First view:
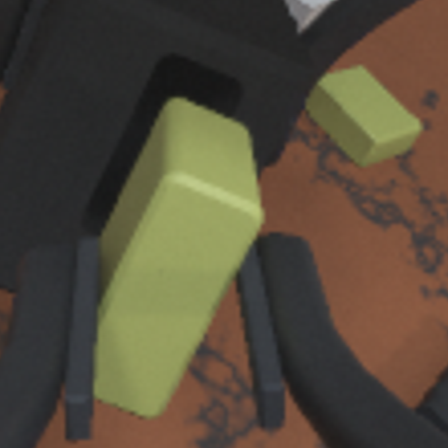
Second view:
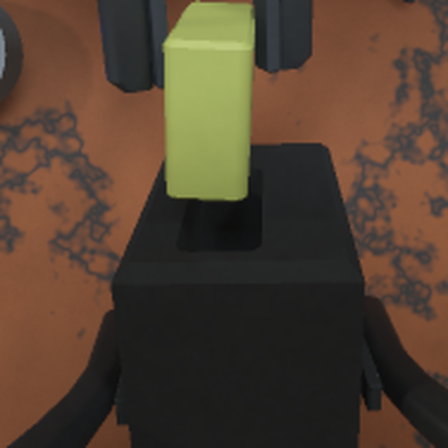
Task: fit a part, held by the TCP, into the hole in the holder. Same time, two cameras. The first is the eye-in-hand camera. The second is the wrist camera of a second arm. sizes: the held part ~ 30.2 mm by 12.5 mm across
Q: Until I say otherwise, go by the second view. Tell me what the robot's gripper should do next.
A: Tilt the part's rear end 4° left and 3° farther from the camera, pivoting on its leading end. Shift the part 2 mm right and 3 mm closer to the camera. Then guide it straight in.

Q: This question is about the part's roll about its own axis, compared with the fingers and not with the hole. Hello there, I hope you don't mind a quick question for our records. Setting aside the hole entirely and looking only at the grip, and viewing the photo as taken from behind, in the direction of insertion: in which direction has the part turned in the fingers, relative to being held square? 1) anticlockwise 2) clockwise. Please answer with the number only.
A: 2

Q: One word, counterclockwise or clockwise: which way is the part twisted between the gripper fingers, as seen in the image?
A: clockwise

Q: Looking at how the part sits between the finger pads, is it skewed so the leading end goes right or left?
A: left
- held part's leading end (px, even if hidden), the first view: (165, 203)
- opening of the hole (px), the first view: (160, 157)
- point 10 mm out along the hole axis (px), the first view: (162, 193)
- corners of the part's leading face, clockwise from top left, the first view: (173, 99), (245, 130), (158, 301), (88, 273)
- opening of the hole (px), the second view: (224, 204)
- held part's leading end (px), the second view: (213, 160)
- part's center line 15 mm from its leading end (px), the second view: (215, 78)
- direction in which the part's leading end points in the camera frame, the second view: [-0.04, 0.93, 0.38]
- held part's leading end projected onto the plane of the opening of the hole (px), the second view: (215, 197)
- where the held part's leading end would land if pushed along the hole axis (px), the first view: (164, 177)
